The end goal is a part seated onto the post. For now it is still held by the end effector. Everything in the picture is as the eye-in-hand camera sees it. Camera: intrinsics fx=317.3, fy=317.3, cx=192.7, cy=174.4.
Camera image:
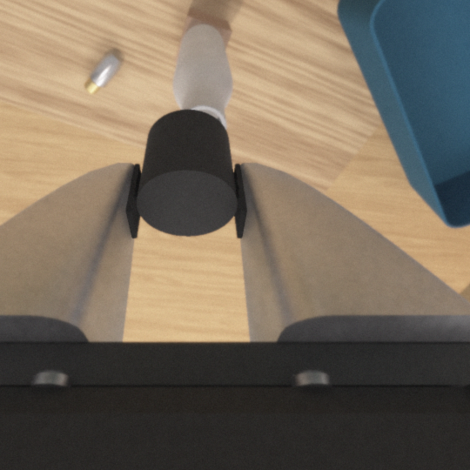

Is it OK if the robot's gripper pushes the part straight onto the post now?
No. Tilt the part's rear end 9 deg toward the viewer, pivoting on its leading end. Move the part 5.0 mm to the right and 11.5 mm away from the viewer. Then guide it straight on.

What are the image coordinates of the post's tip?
(203, 127)

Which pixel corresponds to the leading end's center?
(188, 144)

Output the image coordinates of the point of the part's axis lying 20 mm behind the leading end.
(187, 192)

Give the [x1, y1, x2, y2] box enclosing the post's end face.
[179, 105, 226, 148]

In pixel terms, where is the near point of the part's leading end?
(188, 108)

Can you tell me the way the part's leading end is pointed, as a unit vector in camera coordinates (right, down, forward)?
[0.00, -0.69, 0.72]

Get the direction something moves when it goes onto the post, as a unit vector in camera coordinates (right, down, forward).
[0.02, -0.57, 0.82]

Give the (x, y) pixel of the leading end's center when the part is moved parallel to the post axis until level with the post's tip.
(191, 100)
